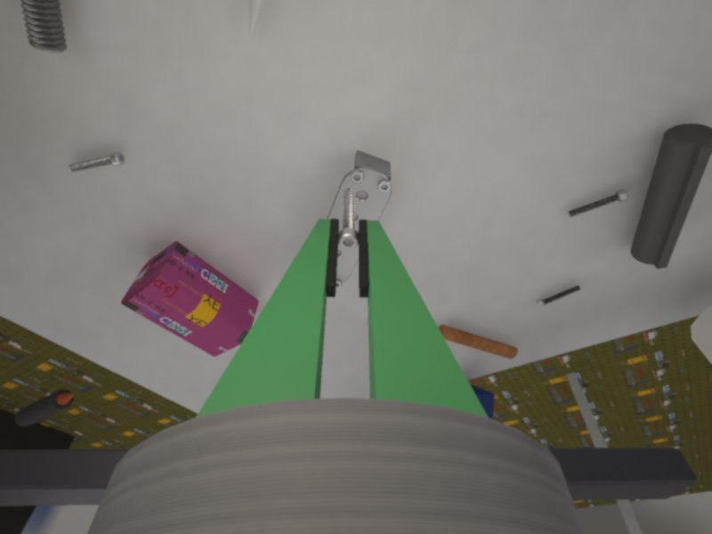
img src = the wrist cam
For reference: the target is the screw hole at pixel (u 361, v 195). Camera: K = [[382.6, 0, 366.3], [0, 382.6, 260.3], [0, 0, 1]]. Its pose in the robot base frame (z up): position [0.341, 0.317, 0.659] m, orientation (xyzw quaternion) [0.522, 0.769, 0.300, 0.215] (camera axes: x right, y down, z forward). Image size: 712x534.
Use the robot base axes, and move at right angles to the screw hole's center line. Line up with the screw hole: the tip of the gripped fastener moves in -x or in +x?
+x
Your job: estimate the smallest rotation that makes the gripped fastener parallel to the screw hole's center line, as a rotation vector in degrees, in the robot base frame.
[2, 1, 0]
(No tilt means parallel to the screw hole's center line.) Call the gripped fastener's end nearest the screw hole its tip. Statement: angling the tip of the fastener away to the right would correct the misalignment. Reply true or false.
true
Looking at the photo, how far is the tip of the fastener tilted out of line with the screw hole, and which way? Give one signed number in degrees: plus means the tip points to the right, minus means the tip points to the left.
-2°
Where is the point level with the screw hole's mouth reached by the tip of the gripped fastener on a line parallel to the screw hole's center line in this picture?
(354, 139)
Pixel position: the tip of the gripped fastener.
(349, 191)
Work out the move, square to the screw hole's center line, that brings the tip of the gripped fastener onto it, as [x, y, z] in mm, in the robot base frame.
[26.0, 13.4, 0.0]
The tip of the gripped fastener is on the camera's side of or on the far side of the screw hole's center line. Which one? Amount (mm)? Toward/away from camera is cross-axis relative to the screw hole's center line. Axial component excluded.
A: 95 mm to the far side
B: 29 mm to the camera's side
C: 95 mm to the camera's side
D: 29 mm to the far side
B
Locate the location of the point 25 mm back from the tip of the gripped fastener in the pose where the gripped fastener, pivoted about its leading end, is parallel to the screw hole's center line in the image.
(345, 236)
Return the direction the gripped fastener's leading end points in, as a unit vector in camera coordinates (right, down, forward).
[-0.02, -0.68, 0.73]
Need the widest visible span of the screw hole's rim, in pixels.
10 px
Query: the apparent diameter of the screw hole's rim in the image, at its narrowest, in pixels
9 px
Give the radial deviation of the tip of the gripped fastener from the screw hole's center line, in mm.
29 mm
